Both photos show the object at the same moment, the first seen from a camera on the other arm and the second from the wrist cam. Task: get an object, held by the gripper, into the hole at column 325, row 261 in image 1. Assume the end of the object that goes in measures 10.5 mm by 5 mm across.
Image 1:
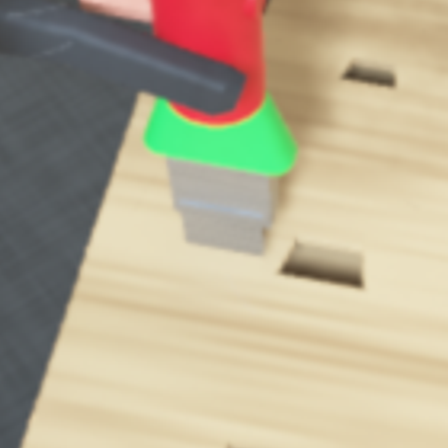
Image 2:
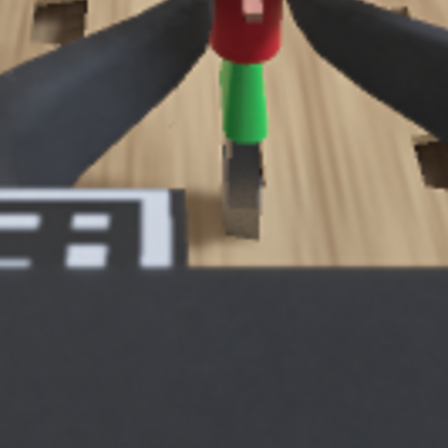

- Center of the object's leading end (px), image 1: (229, 235)
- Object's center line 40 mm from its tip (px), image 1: (208, 32)
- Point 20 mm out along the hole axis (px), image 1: (325, 171)
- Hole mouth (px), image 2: (242, 161)
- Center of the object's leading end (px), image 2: (239, 216)
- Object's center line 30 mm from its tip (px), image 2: (244, 42)
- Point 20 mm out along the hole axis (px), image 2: (245, 52)
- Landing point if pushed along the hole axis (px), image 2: (239, 217)
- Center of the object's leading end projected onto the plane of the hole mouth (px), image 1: (229, 235)
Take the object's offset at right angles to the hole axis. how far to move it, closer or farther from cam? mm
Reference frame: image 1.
closer, 4.5 mm
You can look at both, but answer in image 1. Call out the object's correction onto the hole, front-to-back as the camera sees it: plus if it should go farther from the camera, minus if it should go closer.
-4.5 mm
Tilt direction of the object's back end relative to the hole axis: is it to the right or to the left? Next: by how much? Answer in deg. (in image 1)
0 degrees
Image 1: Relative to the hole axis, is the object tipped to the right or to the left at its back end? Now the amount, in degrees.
0 degrees
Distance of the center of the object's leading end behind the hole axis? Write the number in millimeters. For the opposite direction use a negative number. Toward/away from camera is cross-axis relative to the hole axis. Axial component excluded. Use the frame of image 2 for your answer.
-13.0
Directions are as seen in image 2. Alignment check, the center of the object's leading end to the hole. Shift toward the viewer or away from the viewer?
Away
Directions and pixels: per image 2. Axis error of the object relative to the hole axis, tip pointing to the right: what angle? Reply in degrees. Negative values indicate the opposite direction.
0
